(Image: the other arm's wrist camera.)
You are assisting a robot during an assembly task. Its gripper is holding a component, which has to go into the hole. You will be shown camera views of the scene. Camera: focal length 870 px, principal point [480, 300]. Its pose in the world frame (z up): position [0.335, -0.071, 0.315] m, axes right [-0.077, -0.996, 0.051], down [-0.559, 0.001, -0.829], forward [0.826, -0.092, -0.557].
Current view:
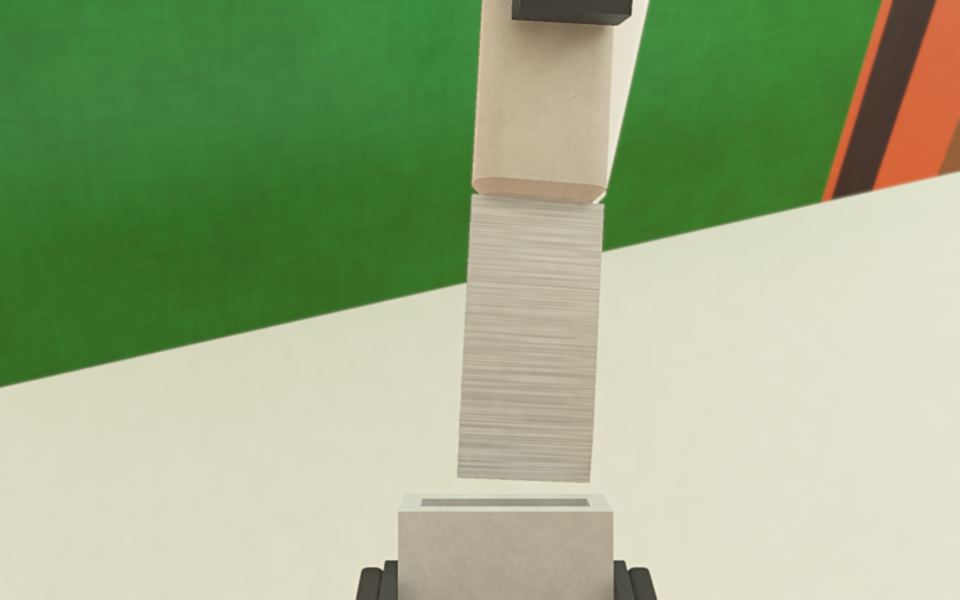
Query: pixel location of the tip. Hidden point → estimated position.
[523, 480]

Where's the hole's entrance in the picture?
[504, 502]

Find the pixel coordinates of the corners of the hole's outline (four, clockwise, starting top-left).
[421, 498], [586, 498], [590, 506], [419, 506]

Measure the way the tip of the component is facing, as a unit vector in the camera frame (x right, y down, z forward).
[-0.05, 1.00, -0.07]

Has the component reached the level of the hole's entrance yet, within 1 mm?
Yes

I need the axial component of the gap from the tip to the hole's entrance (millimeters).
1

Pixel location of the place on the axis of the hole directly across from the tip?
[504, 496]

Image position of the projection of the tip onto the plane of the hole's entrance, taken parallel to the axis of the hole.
[523, 485]

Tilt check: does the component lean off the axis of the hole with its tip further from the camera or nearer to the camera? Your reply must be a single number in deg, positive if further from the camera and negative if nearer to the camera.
-5

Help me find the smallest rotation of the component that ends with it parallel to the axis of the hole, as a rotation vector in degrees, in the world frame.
[-3, -4, 2]

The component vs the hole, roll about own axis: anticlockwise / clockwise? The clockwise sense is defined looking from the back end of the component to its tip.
Anticlockwise

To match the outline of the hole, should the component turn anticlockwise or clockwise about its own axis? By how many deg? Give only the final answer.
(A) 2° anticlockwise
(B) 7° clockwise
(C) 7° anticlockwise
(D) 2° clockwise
B

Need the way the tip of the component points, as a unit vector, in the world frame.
[-0.61, 0.06, -0.79]

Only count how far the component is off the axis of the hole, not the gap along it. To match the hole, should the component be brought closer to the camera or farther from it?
Closer

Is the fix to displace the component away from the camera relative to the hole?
No

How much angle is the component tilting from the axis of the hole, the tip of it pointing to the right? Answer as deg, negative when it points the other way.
-3
